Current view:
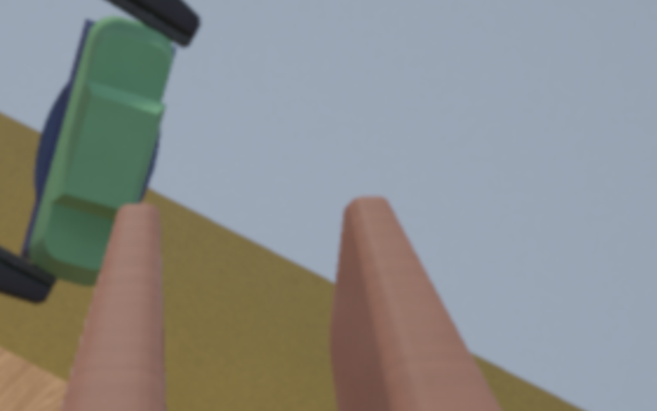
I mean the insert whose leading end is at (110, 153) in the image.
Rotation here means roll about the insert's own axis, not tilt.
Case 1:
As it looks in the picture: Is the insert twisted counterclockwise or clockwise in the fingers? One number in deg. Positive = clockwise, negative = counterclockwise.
-13.6
